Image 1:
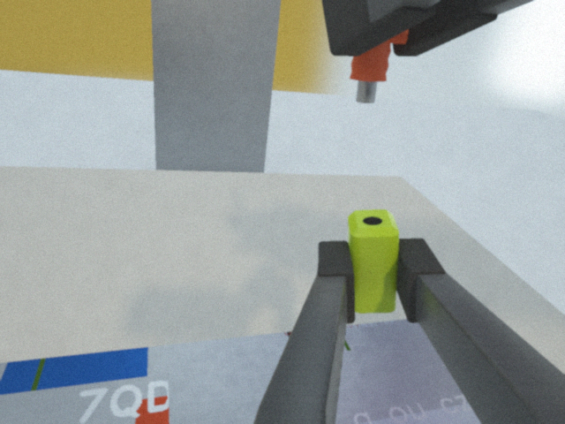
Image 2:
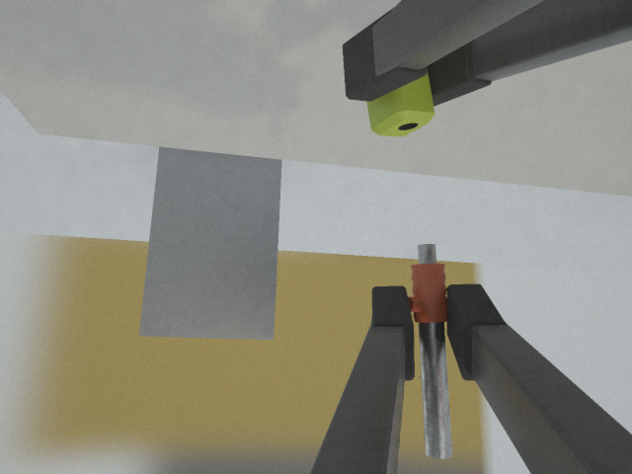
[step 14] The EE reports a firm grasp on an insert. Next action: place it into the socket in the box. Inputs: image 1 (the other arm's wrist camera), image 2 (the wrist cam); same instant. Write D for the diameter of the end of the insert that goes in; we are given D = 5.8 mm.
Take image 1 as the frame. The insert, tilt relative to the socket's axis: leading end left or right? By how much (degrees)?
Left, 7 degrees

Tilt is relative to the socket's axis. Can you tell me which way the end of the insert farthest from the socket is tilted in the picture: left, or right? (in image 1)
Right

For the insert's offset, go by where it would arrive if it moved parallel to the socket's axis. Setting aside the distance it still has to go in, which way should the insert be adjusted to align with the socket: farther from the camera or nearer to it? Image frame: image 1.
Nearer

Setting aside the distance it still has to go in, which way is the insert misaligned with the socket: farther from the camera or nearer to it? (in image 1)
Farther

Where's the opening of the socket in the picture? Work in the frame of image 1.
(372, 220)

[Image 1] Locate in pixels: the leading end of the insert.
(365, 101)

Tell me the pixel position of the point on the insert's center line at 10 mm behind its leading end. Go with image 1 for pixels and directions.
(369, 67)

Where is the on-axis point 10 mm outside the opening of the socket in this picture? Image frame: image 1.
(372, 194)

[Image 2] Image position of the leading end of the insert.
(426, 244)

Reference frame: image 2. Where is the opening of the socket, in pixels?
(408, 126)

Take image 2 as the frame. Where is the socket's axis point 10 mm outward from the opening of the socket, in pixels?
(412, 155)

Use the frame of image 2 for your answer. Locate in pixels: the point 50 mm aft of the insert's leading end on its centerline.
(435, 402)

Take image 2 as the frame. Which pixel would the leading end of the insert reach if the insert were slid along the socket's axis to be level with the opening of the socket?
(407, 130)

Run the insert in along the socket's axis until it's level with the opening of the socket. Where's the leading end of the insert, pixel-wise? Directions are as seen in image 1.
(364, 217)
